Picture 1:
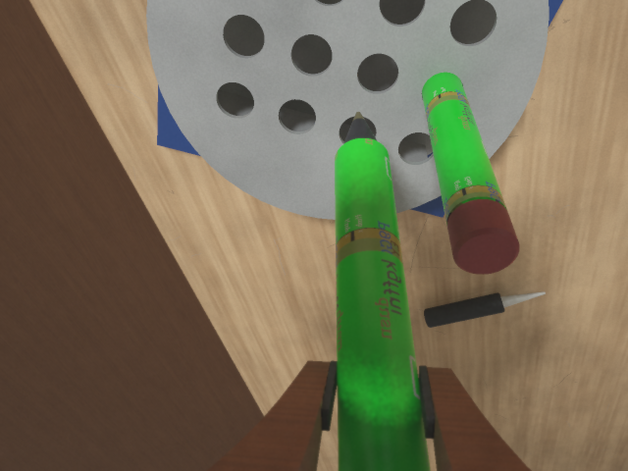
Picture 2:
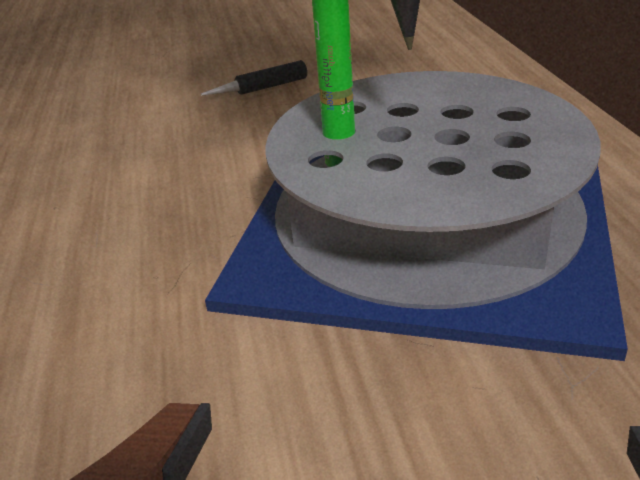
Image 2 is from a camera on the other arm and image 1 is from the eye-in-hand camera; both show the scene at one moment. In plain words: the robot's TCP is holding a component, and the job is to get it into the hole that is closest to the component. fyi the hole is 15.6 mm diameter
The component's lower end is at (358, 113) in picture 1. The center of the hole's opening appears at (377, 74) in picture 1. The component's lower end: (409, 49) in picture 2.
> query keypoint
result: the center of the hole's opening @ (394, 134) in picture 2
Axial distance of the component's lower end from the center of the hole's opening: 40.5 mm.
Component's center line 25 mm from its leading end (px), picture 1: (362, 166)
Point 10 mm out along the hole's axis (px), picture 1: (378, 85)
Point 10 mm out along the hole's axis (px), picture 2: (394, 114)
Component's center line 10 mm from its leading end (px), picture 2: (407, 25)
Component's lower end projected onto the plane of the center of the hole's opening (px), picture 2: (409, 136)
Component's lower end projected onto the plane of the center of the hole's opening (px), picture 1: (360, 64)
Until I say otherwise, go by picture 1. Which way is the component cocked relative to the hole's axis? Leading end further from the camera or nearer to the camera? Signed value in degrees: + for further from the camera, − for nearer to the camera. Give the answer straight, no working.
-8
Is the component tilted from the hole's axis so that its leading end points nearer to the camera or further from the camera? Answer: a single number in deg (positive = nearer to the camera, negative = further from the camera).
+8
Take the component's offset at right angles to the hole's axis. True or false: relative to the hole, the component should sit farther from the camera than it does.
True
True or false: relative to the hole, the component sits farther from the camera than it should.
False
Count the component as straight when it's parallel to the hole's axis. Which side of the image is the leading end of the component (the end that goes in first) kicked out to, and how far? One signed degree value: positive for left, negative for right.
4°
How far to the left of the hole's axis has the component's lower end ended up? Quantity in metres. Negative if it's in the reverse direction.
+0.0065
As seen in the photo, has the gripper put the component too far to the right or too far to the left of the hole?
It has put it too far to the left.
